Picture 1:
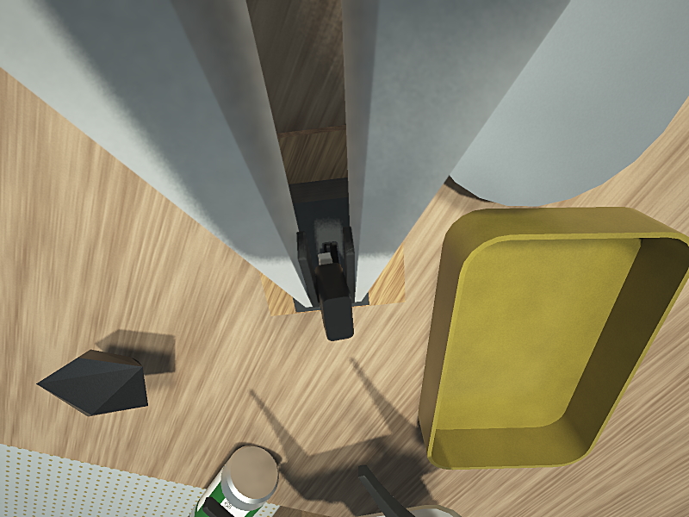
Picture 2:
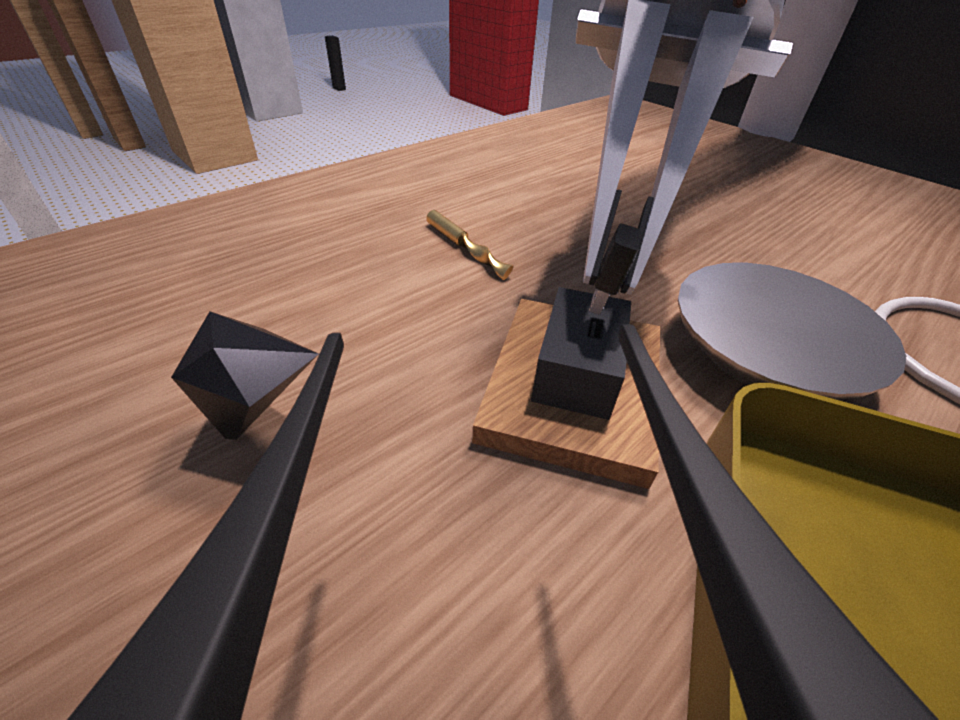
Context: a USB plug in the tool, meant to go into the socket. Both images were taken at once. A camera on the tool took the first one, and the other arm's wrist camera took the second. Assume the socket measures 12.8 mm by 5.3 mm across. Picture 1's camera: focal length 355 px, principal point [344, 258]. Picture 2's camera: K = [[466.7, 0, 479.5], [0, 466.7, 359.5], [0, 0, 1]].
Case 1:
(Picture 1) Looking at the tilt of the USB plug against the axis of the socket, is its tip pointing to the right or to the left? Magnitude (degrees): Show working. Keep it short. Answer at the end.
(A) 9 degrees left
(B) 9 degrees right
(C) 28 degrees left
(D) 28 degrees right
Tip at [325, 266]
30 mm back along its center line: [337, 316]
If it were straight, that would be at [323, 317]
The difference has a component of 14.8 px to the right
At about 3.29 px/mm, that's 14.8 / 3.29 = 4.5 mm
Its back end leans asin(4.5 / 30) = 9° that way, so its tip points to the left
So: A
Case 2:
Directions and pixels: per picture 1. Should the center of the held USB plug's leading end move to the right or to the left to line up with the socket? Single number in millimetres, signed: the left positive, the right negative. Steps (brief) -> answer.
Tip at [325, 266], socket at [331, 257]
Gap along the axis ≈ 10.0 mm
Pushed straight in, it lands at [326, 254]
Its miss has a component of 5.7 px to the left
Scale that way ≈ 2.49 px/mm
Offset = 5.7 / 2.49 = 2.3 mm
So: -2.3
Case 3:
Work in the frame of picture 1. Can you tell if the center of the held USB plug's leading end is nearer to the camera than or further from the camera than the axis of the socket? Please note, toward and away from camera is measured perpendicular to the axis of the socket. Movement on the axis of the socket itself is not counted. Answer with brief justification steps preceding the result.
Picture 1: tip at [325, 266], socket at [331, 257]
Picture 2: tip at [596, 305], socket at [595, 328]
Let g be the gap along the axis, d the offset away from picture 1's camera, and s the offset to the right in picture 1
s ≈ -2.3 mm
In picture 1 it looks 3.7 mm out along the axis: 0.49 g + 0.87 d + 0.01 s = 3.7
In picture 2 it looks 8.9 mm out along the axis: 0.79 g - 0.61 d - 0.07 s = 8.9
Solving: g = 10.0 mm, d = -1.4 mm
So: nearer
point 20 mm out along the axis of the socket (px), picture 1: [331, 284]
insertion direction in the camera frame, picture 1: [-0.02, -0.49, 0.87]
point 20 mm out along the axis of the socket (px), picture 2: [606, 287]
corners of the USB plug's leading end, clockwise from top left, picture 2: [593, 295], [603, 298], [599, 315], [588, 311]
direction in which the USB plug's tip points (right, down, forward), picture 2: [-0.18, 0.68, 0.71]
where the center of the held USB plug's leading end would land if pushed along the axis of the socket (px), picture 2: [591, 324]
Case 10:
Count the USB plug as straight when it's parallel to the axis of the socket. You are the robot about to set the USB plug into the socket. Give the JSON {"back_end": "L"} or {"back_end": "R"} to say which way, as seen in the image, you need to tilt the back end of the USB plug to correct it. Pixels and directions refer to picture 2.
{"back_end": "L"}
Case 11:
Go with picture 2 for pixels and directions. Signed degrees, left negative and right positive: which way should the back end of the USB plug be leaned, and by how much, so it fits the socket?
-9°
